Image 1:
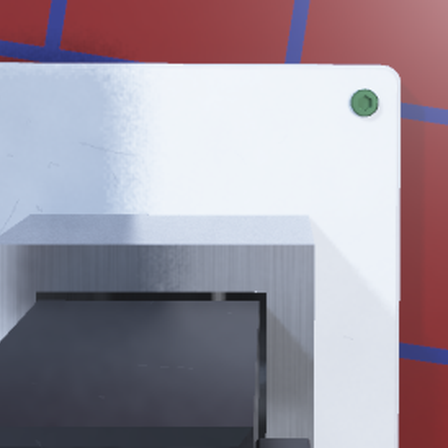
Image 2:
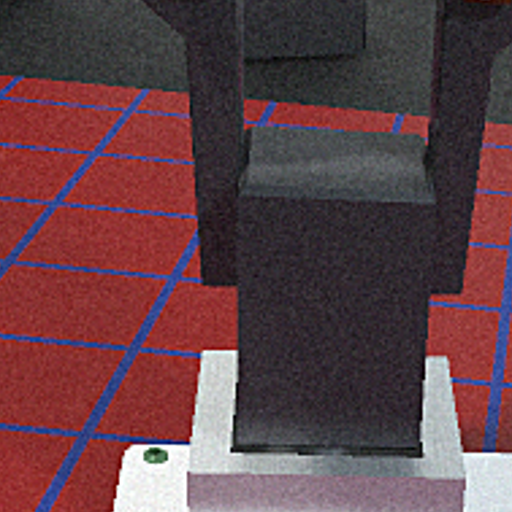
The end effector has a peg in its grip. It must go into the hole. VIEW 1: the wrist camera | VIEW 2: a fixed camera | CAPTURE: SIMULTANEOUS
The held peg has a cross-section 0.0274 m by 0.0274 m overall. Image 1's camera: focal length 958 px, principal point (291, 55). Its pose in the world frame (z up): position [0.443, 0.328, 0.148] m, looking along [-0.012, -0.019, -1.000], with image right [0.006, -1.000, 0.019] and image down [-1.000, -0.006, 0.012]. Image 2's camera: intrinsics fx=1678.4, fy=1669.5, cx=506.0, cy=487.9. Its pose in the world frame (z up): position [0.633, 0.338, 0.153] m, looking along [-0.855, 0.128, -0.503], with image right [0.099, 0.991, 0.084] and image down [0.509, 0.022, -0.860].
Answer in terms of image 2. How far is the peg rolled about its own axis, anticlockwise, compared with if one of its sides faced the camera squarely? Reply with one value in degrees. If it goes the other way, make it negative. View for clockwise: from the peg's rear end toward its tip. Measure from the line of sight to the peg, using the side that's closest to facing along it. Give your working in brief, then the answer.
Across its tip, its midline runs from (248, 407) to (407, 412)
Square to the camera, that would run from (248, 406) to (407, 412)
So it's rolled about 1° anticlockwise
Answer: 1
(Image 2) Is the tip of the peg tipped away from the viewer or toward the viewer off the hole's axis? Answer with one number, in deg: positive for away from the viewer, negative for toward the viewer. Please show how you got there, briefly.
If it were straight, the peg would be seen about 62° from end-on
It's seen about 62° from end-on
Its rear end leans 62 - 62 = 0°
Answer: 0
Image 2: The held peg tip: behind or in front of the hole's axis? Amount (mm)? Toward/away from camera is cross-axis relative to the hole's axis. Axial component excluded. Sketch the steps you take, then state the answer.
Image 2: tip at (328, 409), hole at (327, 410)
Image 1: tip at (149, 406), hole at (151, 406)
Let g be the gap along the axis, d the offset away from image 2's camera, and s the offset to the right in image 2
s ≈ 0.2 mm
In image 2 it looks 0.1 mm out along the axis: 0.88 g + 0.47 d = 0.1
In image 1 it looks 0.0 mm out along the axis: 0.37 g + 0.89 d + 0.27 s = 0.0
Solving: g = 0.2 mm, d = -0.1 mm
Answer: 0.1 mm in front
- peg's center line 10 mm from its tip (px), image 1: (138, 439)
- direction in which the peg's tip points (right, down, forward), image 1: [-0.02, -0.01, 1.00]
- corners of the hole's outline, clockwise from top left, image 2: (237, 366), (413, 372), (423, 457), (230, 453)
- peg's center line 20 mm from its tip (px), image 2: (332, 294)
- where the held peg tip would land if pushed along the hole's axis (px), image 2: (328, 410)
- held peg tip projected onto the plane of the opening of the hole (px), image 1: (149, 406)
